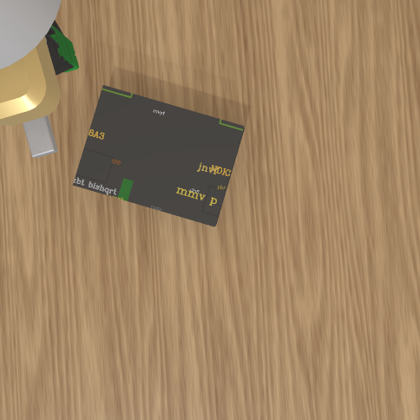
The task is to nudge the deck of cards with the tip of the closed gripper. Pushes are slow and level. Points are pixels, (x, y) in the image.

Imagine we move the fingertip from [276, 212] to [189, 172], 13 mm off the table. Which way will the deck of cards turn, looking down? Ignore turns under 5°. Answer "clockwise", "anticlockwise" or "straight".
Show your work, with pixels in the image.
In the image, it goes mostly left.
The center of mass is at [160, 156].
The push's line passes through the center of mass.
Pushing left, through the center of mass, slides it with almost no turn.
Answer: straight
